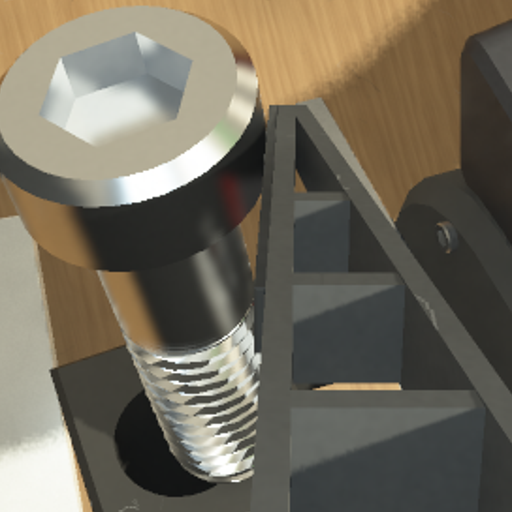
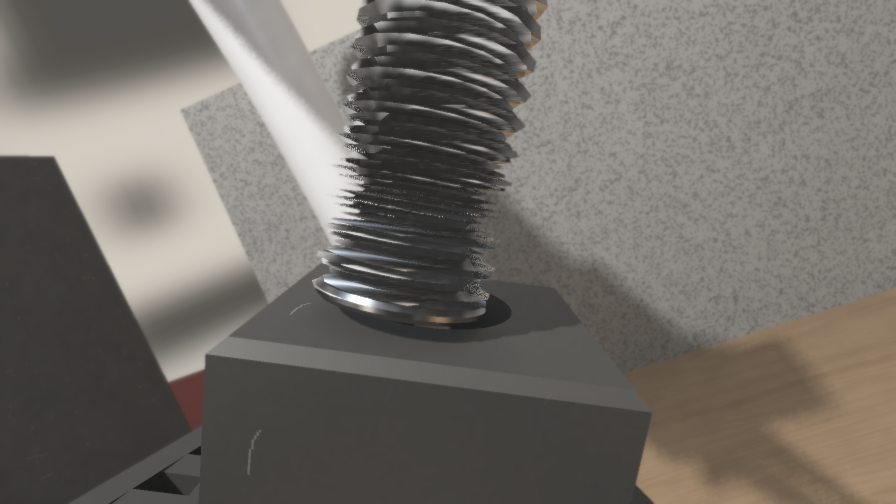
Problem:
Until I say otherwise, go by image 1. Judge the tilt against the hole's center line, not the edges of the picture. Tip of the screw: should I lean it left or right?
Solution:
Left.
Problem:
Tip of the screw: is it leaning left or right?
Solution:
Right.
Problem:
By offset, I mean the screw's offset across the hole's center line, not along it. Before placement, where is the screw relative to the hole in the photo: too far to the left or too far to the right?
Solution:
It's too far to the right.
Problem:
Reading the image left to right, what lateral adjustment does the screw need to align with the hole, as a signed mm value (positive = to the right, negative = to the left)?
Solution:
-6 mm
